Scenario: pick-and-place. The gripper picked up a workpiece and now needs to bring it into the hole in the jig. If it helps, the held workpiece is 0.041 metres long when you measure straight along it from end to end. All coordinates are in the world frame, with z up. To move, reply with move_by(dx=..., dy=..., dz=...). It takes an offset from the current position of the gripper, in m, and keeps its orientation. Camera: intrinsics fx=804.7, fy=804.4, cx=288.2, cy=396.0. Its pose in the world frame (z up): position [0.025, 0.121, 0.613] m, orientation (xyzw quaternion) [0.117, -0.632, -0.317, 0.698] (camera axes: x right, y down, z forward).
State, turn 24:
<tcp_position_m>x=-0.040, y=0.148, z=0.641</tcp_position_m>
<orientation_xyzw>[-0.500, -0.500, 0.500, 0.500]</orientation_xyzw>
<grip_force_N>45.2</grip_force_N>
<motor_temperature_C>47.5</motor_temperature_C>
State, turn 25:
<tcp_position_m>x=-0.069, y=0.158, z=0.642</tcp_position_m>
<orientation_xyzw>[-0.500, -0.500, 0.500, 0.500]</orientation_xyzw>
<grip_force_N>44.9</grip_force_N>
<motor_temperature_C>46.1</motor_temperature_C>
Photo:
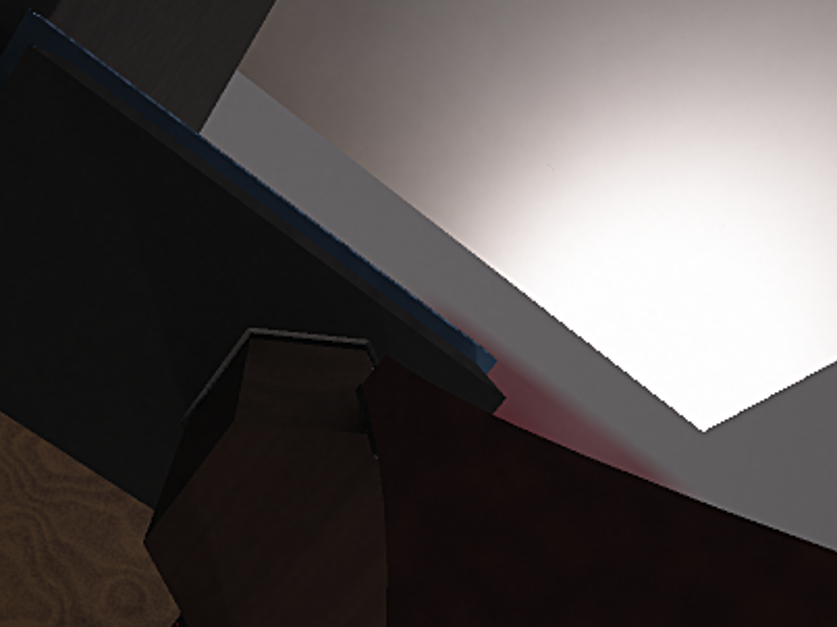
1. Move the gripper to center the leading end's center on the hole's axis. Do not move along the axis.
move_by(dx=0.000, dy=0.000, dz=0.000)
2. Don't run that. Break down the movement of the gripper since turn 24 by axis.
x=-0.029, y=0.010, z=0.001
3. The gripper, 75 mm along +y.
move_by(dx=0.000, dy=0.075, dz=0.000)
